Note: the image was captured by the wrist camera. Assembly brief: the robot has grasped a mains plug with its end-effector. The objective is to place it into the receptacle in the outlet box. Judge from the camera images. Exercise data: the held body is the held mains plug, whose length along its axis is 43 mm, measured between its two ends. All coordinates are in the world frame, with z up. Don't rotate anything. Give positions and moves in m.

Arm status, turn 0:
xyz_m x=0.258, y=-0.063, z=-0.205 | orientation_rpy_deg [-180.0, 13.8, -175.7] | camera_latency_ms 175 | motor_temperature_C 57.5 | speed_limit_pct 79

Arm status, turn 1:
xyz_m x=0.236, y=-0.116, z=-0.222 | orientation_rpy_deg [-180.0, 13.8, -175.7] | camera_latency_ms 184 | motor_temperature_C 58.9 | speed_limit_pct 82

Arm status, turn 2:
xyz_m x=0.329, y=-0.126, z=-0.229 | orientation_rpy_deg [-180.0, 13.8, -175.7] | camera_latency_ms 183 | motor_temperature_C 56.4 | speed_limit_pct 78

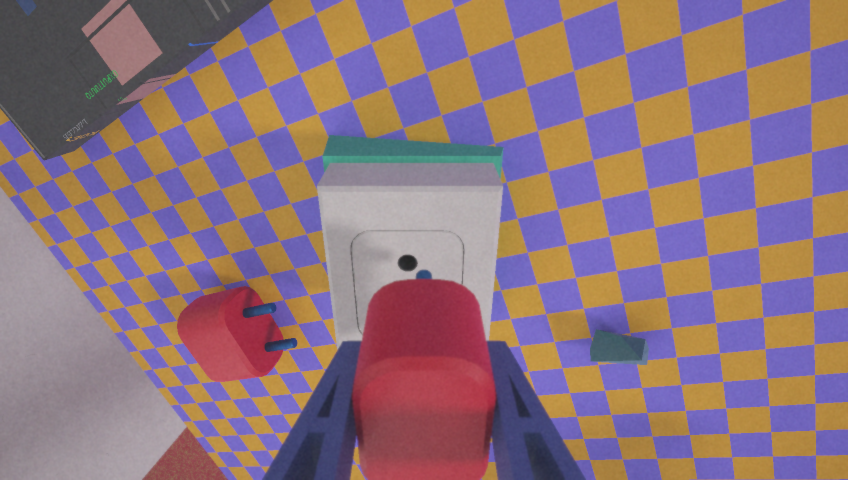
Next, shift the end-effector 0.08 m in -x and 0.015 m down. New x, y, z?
x=0.249, y=-0.126, z=-0.244
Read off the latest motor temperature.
56.4 C
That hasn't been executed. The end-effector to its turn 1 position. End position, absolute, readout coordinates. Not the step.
x=0.236, y=-0.116, z=-0.222
